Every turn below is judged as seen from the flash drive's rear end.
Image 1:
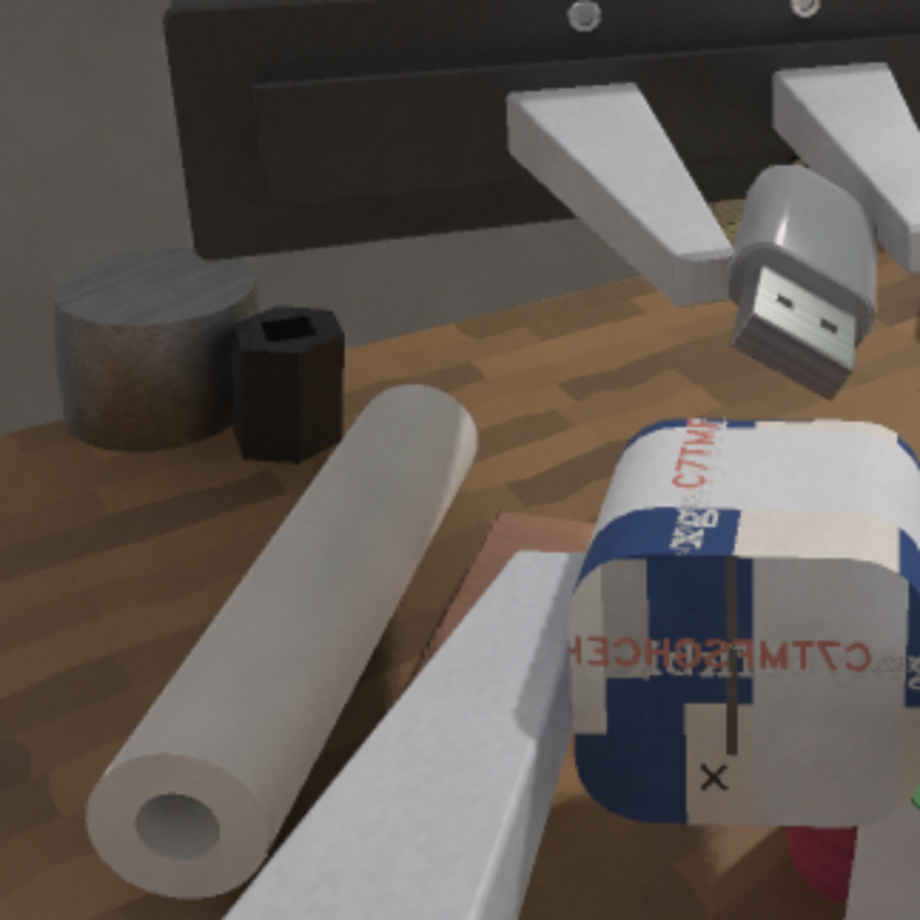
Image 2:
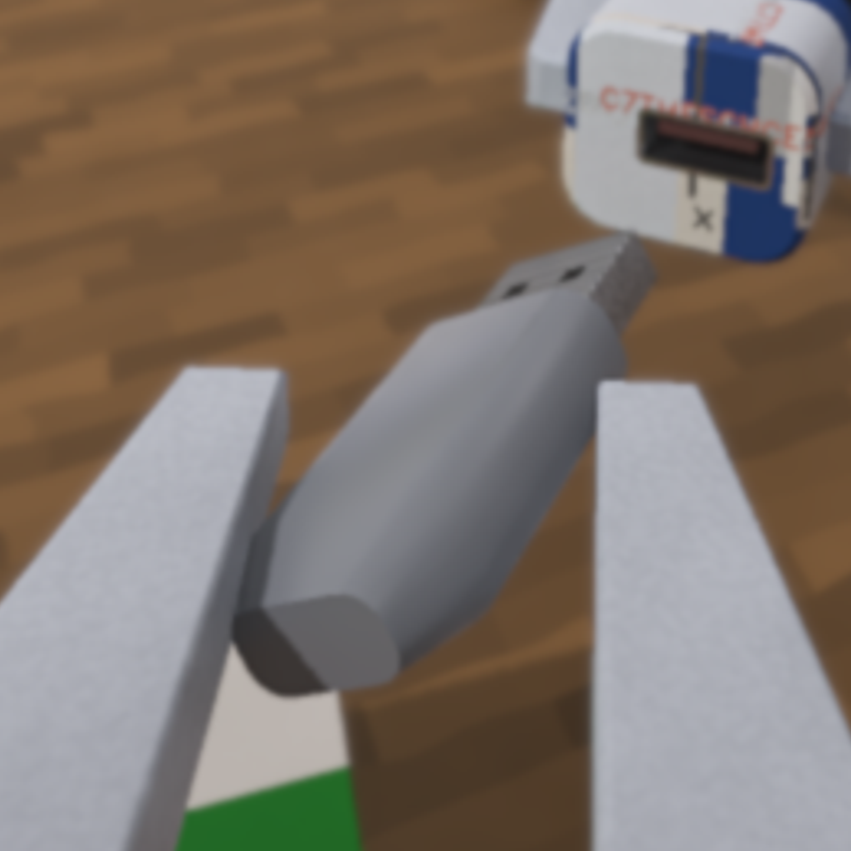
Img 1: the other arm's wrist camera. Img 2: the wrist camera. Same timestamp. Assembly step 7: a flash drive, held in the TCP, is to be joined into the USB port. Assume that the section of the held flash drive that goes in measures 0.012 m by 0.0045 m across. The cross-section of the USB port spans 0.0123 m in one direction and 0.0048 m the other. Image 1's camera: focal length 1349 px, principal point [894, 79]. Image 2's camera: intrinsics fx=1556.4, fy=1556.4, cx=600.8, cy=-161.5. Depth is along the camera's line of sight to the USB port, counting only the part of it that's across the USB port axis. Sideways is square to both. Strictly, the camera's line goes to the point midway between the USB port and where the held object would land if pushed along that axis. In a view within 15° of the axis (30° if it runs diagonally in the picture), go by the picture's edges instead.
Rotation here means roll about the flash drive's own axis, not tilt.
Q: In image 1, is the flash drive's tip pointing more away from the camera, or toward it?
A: toward

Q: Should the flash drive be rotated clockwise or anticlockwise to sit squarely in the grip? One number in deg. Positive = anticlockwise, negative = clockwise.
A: -30.3

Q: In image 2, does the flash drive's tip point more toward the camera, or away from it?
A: away

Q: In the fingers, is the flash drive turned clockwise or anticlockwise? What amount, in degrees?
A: anticlockwise, 30.3 degrees
